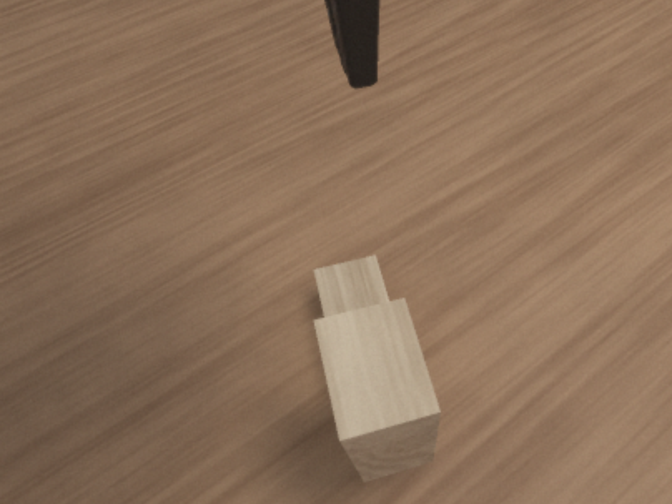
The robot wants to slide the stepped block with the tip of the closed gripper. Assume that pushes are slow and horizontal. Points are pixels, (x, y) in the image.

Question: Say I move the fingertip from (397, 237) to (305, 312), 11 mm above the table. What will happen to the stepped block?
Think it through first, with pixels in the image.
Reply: In the image, it goes mostly left.
The center of mass is at (375, 377). Projected to the push's height, it's at (378, 392).
The push's line passes above the center of mass.
Pushing left, above the center of mass, turns it counterclockwise.
Answer: It slides, and turns counterclockwise by about 40° (seen from above).
